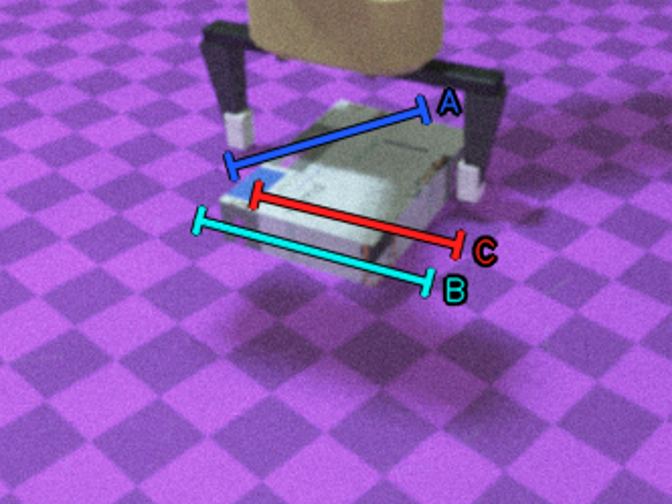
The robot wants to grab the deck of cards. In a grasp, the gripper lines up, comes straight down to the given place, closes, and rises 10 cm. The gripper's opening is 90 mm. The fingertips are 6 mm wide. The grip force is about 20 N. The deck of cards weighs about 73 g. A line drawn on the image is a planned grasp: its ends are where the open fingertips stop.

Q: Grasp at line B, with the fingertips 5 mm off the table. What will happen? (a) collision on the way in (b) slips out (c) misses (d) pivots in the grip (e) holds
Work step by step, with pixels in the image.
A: Open fingertips: (199, 220) and (427, 282)
Way in: clear.
The fingers overlap it by 12 mm from their tips.
Width at the pads: 60 mm
Once gripped, the pads press on it head-on.
Weight: about 73 g
Center of mass: (355, 183), 42 mm horizontally from the middle of where it's gripped
The pads can hold that.
Answer: e
